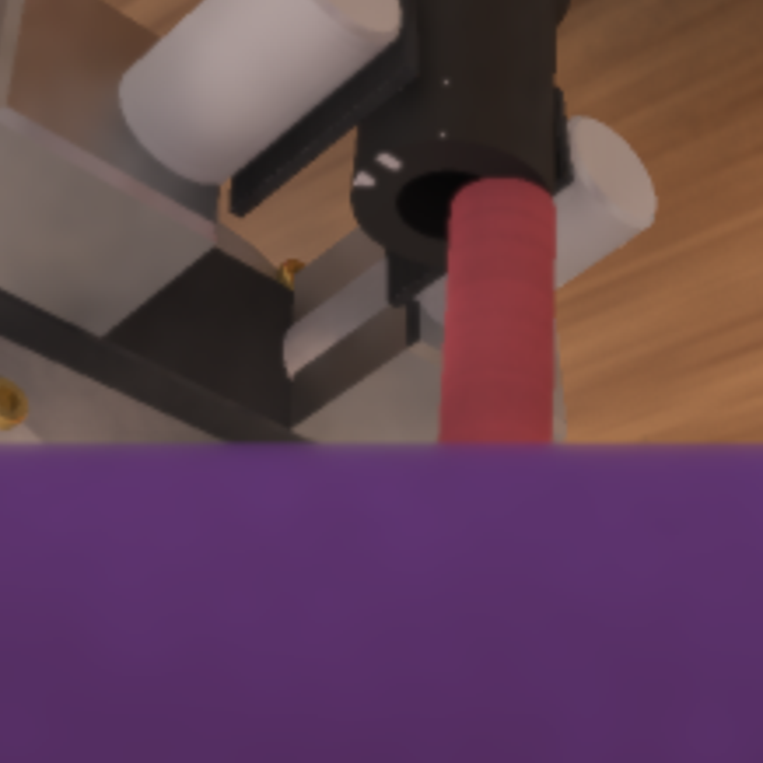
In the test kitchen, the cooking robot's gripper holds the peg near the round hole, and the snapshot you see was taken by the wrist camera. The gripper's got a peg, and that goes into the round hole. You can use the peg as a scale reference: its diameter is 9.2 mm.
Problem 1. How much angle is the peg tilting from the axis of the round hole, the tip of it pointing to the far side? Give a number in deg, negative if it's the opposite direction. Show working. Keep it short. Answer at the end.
If it were straight, the peg would be seen about 51° from end-on
It's seen about 51° from end-on
Its back end leans 51 - 51 = 0°
Answer: 0
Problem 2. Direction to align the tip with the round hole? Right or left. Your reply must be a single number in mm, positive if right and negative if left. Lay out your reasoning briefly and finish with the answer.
Tip at [503, 211], round hole at [452, 206]
Gap along the axis ≈ 0.1 mm
Pushed straight in, it lands at [503, 210]
Its miss has a component of 51.6 px right
Scale that way ≈ 11.42 px/mm
Offset = 51.6 / 11.42 = 4.5 mm
Answer: -4.5
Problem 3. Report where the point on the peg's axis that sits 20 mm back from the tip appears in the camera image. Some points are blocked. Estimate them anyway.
[497, 404]
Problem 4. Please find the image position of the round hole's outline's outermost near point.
[453, 170]
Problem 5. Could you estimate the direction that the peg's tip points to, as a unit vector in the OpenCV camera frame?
[0.00, -0.84, 0.54]
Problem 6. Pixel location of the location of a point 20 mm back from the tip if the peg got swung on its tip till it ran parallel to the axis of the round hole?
[497, 404]
